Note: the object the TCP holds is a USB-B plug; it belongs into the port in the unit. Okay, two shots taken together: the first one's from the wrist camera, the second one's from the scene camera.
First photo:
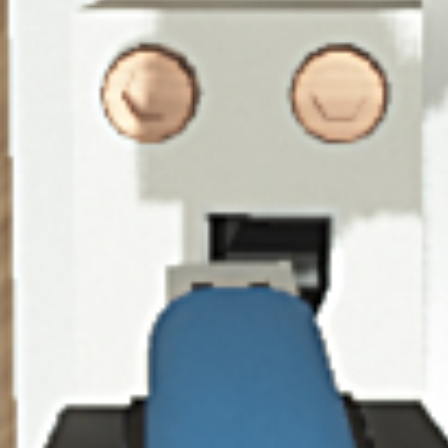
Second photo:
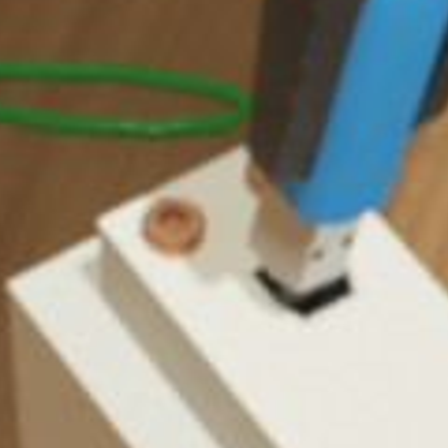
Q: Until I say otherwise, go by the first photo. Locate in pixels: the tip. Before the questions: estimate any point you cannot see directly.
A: (228, 316)
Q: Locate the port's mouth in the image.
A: (270, 271)
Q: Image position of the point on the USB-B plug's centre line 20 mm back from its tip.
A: (241, 424)
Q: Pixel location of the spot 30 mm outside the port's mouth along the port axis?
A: (228, 389)
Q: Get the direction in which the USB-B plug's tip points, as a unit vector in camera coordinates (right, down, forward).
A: [-0.04, -0.14, 0.99]
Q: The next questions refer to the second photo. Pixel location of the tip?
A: (300, 257)
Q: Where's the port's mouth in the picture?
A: (307, 280)
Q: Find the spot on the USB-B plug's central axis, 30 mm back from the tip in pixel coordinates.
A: (363, 49)
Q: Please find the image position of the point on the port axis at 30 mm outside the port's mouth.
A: (321, 83)
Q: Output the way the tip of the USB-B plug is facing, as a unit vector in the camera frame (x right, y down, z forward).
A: [-0.16, 0.60, 0.79]
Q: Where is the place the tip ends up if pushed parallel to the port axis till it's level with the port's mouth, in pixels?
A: (297, 300)
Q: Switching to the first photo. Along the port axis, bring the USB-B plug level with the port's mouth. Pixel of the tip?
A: (238, 292)
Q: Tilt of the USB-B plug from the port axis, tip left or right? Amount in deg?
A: left, 7.7 degrees
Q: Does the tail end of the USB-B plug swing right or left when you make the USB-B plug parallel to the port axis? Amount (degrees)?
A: left, 7.7 degrees
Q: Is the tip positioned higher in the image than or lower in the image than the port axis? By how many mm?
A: lower, 1.5 mm
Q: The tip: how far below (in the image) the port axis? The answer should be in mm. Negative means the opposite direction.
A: 1.5
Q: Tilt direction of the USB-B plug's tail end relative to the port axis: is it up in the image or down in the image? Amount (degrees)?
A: down, 3.7 degrees
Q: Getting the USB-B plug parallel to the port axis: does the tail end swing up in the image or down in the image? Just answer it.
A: up
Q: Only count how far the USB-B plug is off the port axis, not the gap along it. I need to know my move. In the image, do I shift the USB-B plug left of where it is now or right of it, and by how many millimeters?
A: Right of it, 2.2 mm
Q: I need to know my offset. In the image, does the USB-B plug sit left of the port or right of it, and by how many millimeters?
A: Left of it, 2.2 mm
